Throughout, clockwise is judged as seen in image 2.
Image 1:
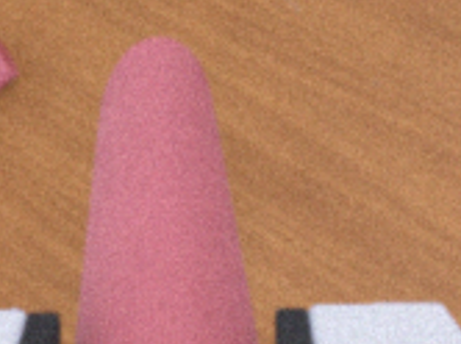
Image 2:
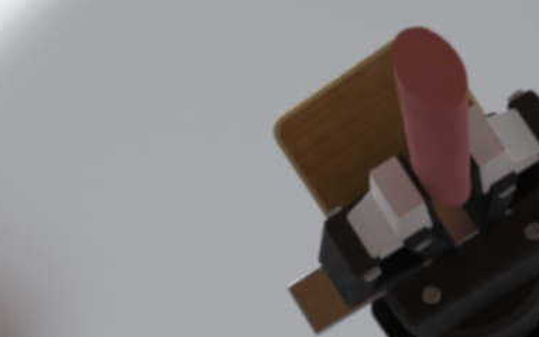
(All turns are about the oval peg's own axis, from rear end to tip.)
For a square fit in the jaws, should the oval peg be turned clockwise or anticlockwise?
Clockwise
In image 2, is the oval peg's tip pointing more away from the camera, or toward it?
Toward
